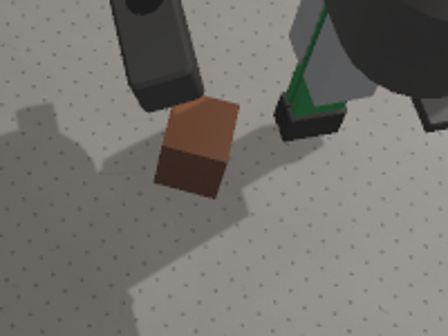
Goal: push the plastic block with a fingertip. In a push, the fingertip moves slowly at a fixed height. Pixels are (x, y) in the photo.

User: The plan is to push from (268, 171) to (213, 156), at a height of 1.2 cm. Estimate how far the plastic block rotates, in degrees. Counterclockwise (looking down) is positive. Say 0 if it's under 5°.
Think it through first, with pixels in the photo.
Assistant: In the photo, it goes mostly left.
The center of mass is at (195, 144). Projected to the push's height, it's at (194, 150).
The push's line passes through the center of mass.
Pushing left, through the center of mass, slides it with almost no turn.
Answer: 0
